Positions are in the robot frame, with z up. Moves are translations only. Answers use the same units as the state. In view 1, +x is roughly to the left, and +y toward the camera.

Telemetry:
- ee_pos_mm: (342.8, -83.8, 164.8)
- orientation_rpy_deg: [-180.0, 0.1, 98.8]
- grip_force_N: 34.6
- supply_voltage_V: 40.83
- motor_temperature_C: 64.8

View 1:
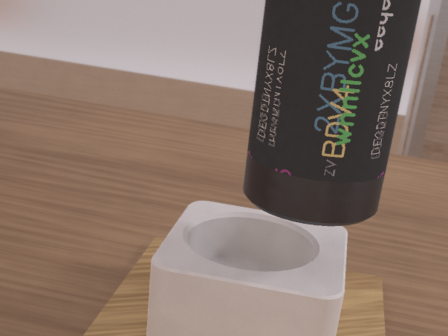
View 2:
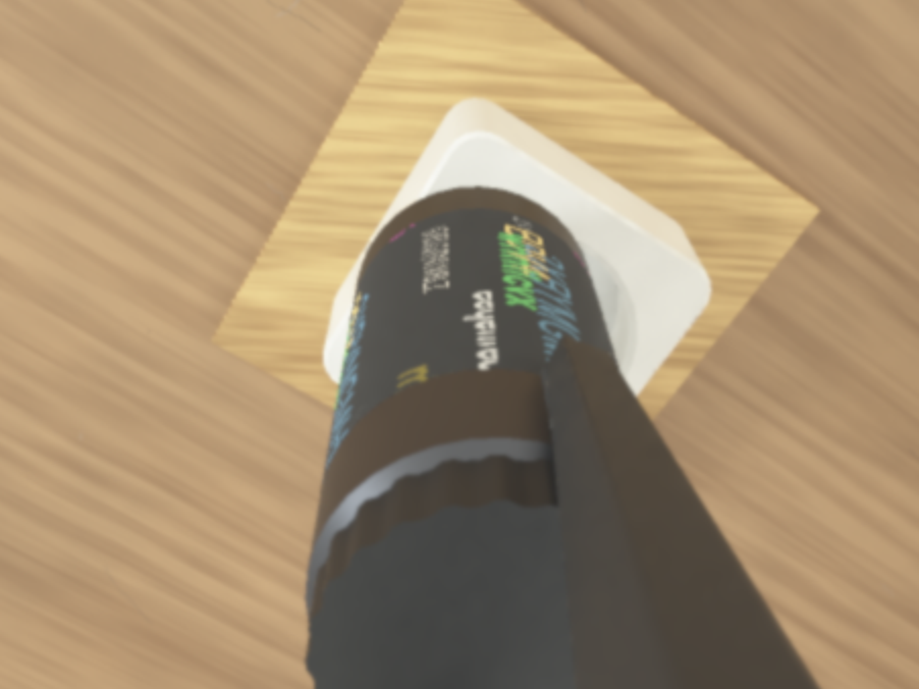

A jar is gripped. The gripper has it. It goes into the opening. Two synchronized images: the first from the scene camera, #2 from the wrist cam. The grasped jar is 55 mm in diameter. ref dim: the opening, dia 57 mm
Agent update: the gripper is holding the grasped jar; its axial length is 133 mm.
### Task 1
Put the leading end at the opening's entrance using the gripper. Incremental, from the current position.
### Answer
(22.8, -11.5, -26.6)
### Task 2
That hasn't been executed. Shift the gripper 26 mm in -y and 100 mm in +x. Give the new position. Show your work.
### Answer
Now at (342.8, -83.8, 164.8)
Move by (100.0, -26.0, 0.0)
x: 342.8 + 100.0 = 442.8
y: -83.8 - 26.0 = -109.8
z: 164.8 + 0.0 = 164.8
Answer: (442.8, -109.8, 164.8)
